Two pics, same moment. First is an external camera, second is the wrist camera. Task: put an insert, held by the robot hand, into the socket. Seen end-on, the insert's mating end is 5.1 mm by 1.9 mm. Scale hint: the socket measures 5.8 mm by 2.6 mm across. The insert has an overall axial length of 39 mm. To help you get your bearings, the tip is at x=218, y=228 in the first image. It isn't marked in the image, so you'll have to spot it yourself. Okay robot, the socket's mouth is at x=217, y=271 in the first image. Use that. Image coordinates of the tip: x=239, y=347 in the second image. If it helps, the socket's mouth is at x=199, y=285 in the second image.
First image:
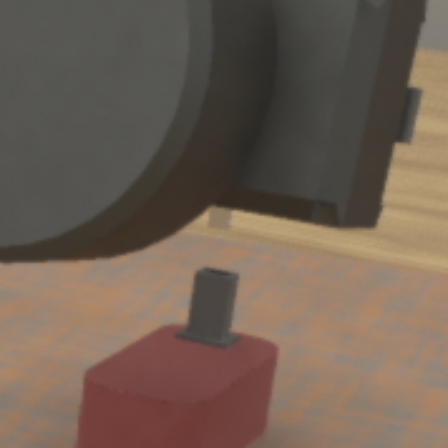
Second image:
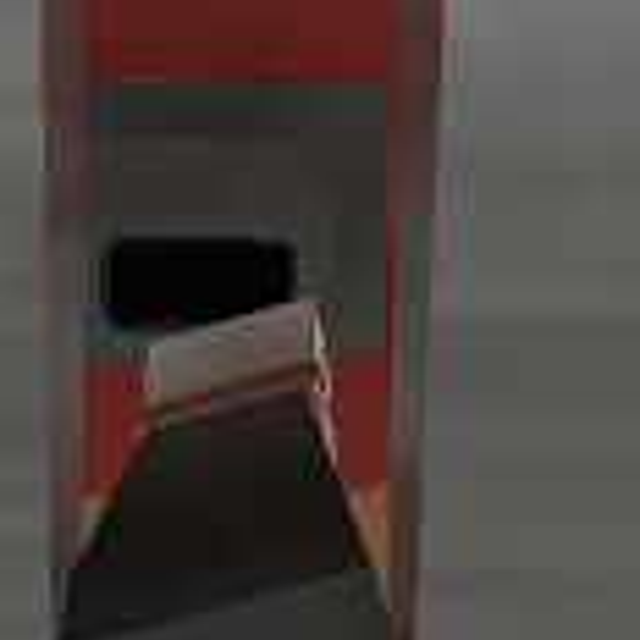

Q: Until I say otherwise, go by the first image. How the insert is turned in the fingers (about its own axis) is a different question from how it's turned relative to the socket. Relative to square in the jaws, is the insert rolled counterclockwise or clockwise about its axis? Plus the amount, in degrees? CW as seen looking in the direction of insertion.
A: 17° counterclockwise
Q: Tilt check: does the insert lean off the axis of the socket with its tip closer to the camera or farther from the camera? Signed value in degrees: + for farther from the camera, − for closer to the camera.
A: -1
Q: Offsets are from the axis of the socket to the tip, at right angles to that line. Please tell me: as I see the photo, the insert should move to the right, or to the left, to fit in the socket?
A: To the right
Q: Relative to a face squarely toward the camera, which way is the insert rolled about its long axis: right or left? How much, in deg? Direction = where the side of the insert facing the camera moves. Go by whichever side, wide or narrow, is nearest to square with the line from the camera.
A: Unclear from this view: probably between 27° left and 25° right. A closer look or another angle would help.
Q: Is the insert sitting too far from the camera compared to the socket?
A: Yes
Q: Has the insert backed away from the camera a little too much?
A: Yes
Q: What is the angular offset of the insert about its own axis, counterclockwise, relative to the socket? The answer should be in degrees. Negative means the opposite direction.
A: +17
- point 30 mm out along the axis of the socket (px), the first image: x=236, y=145
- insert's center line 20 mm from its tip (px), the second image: x=234, y=503
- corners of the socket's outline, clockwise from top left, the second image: x=109, y=245, x=290, y=248, x=289, y=326, x=108, y=323
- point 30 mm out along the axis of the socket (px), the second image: x=176, y=475
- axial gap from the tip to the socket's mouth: 10.2 mm
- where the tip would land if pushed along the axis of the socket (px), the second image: x=242, y=291
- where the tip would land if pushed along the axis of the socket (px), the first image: x=212, y=270
